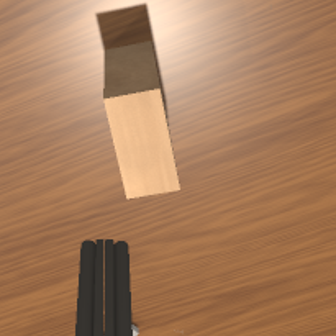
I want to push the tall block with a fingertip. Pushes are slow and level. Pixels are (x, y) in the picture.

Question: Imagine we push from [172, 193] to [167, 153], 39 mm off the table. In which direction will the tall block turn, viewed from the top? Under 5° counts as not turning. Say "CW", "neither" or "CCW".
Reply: CCW

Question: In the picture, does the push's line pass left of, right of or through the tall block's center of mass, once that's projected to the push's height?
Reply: Right of it

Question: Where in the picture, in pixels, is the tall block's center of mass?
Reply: [139, 115]

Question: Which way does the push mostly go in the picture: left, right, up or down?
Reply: up
